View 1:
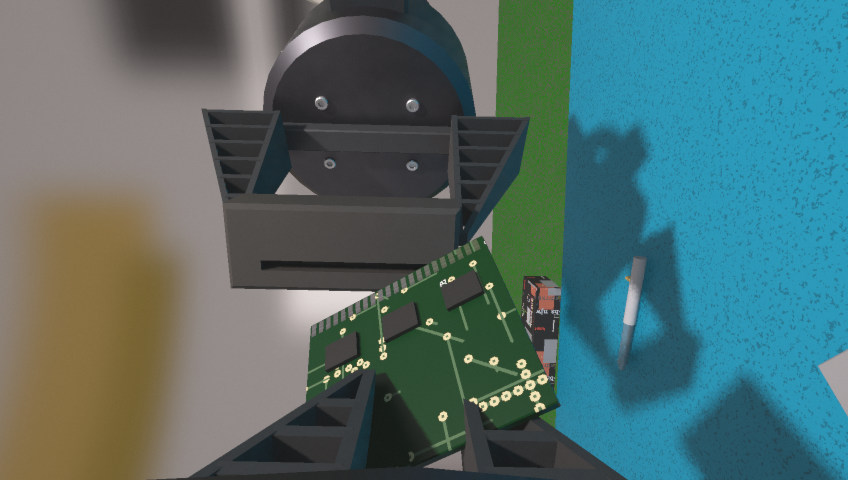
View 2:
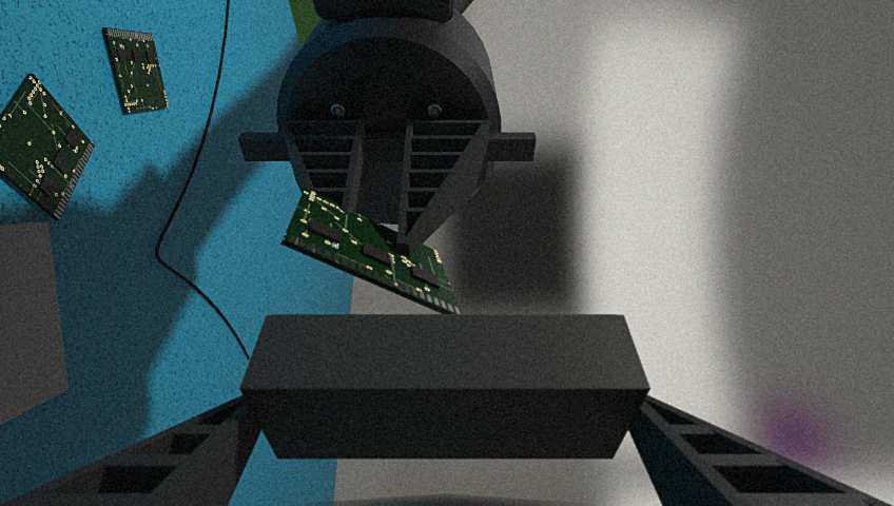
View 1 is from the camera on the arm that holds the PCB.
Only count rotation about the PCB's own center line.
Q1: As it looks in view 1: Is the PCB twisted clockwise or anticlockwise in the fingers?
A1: Anticlockwise

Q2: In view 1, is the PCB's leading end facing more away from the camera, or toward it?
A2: Away
